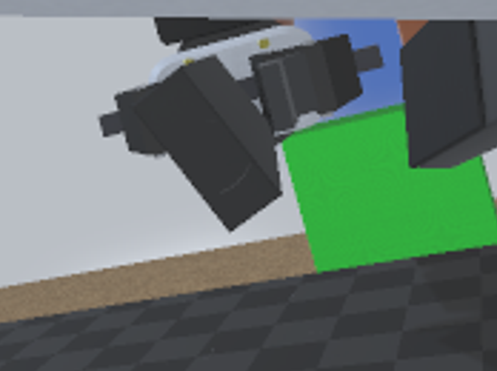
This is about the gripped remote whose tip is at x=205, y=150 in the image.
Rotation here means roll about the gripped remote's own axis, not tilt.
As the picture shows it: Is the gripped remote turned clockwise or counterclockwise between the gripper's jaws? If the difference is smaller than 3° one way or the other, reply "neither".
Counterclockwise
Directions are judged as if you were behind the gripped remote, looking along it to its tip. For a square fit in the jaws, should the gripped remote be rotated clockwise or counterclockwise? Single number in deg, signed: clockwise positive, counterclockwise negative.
-24
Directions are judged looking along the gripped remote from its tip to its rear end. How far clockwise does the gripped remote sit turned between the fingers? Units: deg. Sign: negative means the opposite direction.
-24
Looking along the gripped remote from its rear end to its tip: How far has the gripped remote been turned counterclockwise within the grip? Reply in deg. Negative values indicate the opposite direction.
-24
